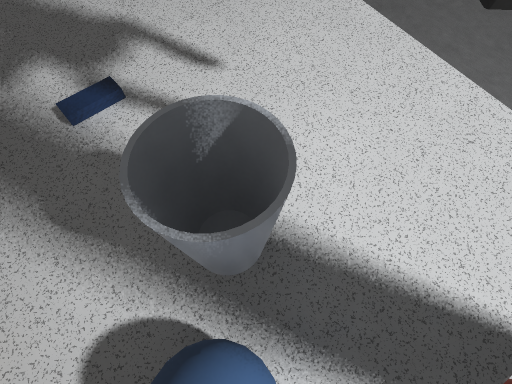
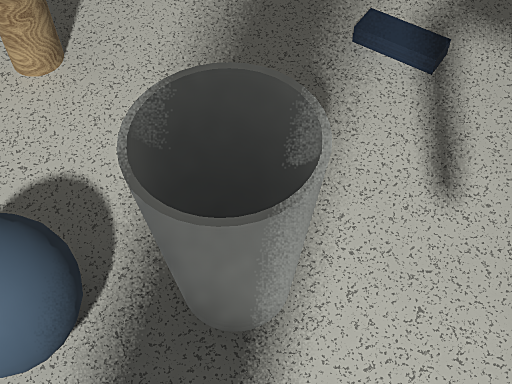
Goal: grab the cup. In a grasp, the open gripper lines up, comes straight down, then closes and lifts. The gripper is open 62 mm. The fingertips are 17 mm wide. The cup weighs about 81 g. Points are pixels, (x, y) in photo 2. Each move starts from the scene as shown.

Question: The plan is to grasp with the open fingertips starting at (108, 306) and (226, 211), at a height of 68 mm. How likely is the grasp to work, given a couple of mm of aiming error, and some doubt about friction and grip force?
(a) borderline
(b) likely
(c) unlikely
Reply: b

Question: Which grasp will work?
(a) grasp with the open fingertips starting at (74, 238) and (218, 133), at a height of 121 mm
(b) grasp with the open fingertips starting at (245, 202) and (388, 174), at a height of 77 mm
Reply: (b)

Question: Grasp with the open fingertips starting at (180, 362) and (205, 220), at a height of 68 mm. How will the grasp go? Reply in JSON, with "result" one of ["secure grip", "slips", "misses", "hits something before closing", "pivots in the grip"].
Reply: {"result": "secure grip"}

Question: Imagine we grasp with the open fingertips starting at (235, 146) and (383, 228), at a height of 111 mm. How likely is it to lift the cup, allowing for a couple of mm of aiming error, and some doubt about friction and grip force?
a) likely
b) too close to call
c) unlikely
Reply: b

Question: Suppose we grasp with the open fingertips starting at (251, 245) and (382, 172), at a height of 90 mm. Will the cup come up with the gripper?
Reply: No.

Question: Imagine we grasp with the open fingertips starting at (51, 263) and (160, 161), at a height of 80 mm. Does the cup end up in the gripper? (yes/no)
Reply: no
